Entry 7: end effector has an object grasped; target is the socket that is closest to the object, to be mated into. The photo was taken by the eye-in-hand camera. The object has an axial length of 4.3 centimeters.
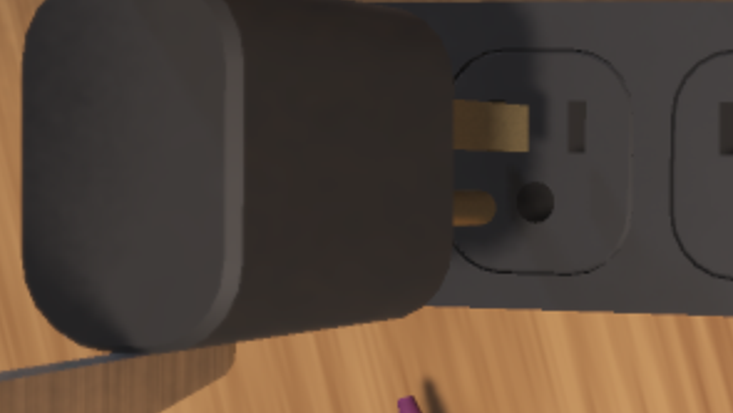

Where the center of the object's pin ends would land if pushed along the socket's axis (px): (519, 166)
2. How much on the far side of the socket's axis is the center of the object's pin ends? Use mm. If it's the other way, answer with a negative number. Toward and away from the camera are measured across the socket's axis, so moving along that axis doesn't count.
+2.7
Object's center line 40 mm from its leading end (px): (153, 160)
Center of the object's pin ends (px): (483, 165)
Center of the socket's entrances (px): (536, 161)
